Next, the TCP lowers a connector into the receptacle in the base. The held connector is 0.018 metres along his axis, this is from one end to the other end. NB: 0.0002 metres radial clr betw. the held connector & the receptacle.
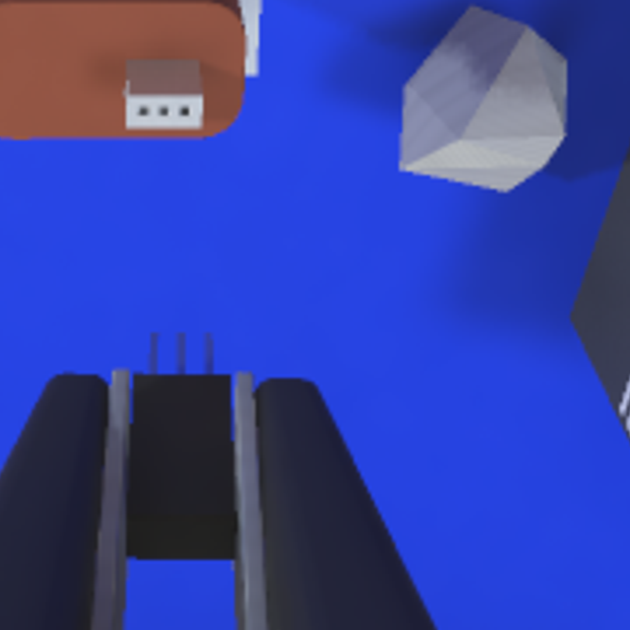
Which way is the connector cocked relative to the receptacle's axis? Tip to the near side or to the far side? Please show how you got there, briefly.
Tip at (181, 336)
10 mm back along its center line: (181, 436)
If it were straight, that would be at (189, 443)
The difference has a component of 6.8 px to the near side
At about 10.85 px/mm, that's 6.8 / 10.85 = 0.6 mm
Its rear end leans asin(0.6 / 10) = 3° that way, so its tip points to the far side
Answer: far side
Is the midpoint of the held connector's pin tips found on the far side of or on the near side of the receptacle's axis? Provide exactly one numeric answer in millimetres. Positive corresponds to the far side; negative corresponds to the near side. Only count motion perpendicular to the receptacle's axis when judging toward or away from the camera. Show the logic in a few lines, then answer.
Tip at (181, 336), receptacle at (164, 111)
Gap along the axis ≈ 30.5 mm
Pushed straight in, it lands at (164, 110)
Its miss has a component of 1.1 px to the near side
Scale that way ≈ 7.71 px/mm
Offset = 1.1 / 7.71 = 0.1 mm
Answer: -0.1
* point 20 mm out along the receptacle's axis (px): (174, 245)
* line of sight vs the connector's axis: 41°
